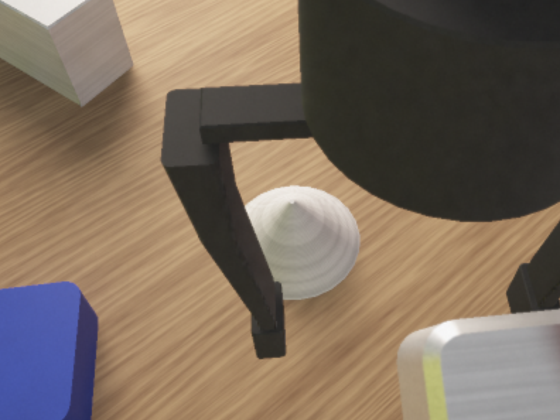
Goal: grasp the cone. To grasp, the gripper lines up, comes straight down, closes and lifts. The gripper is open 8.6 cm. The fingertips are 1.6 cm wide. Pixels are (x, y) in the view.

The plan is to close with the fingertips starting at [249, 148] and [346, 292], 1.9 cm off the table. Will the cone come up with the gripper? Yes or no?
No
